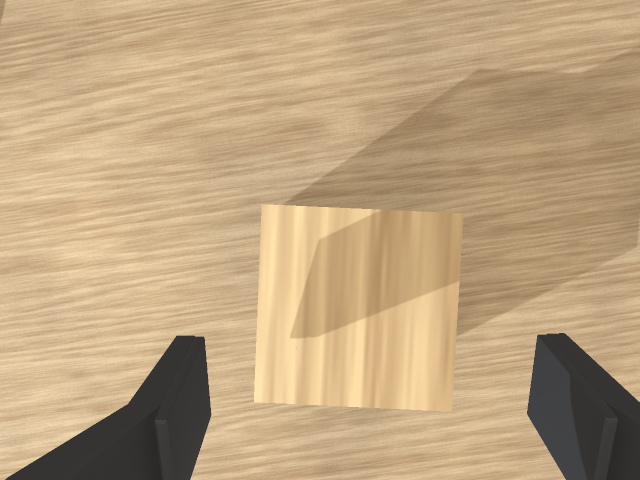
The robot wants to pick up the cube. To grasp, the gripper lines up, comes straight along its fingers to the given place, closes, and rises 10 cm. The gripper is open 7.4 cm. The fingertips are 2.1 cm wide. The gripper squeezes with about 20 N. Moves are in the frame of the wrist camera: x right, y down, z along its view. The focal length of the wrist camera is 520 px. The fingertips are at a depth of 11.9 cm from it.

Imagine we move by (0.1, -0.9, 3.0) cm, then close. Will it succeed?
Yes

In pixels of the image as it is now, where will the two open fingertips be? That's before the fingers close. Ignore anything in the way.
(233, 317) and (491, 316)

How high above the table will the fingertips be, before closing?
4.3 cm

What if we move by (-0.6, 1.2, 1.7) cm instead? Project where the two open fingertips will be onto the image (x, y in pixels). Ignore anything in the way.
(199, 405) and (482, 403)

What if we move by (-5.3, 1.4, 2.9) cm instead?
(43, 398) and (303, 397)
